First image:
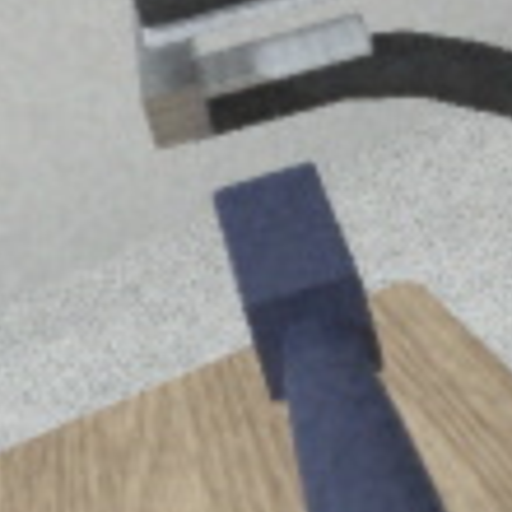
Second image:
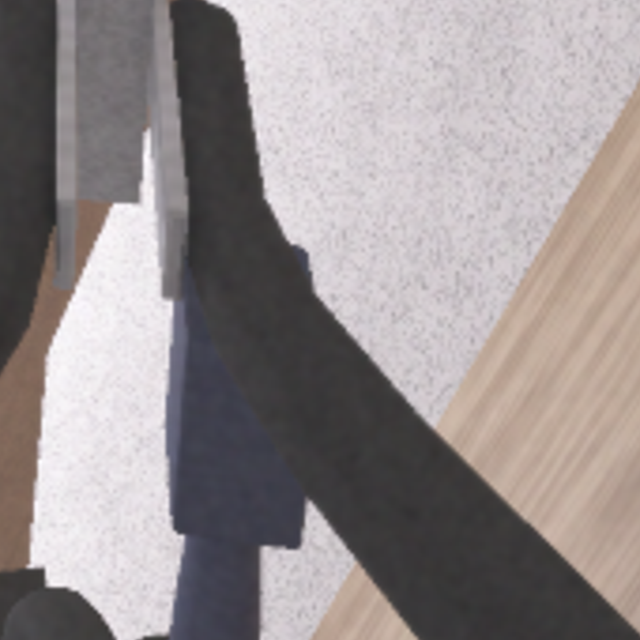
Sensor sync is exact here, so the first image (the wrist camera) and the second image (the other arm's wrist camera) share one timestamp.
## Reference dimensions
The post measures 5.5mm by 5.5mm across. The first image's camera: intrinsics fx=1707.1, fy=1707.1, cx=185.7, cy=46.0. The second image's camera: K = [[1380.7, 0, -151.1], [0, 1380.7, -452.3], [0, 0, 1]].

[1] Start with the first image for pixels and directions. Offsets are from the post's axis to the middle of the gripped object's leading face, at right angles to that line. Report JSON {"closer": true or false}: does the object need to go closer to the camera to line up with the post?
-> {"closer": true}
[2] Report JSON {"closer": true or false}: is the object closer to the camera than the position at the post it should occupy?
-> {"closer": false}
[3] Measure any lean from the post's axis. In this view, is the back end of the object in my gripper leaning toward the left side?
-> No
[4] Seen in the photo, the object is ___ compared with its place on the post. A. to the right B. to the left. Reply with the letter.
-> A
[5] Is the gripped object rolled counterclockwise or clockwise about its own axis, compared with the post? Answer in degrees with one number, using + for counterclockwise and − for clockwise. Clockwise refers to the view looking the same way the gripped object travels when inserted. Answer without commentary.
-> 0
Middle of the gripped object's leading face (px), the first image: (274, 219)
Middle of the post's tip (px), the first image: (177, 117)
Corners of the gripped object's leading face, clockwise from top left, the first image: (209, 189), (313, 158), (337, 247), (236, 278)
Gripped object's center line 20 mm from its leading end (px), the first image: (314, 336)
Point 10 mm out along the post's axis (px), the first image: (185, 168)
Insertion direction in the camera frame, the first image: [-0.07, -0.41, 0.91]
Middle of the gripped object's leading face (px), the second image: (249, 288)
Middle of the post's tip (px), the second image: (104, 173)
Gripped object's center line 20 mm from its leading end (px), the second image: (230, 475)
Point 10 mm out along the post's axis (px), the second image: (99, 263)
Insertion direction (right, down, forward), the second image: [-0.03, -0.92, -0.39]
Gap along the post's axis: 4 mm
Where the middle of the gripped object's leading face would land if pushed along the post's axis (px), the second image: (253, 252)
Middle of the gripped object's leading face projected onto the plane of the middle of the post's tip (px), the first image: (269, 199)
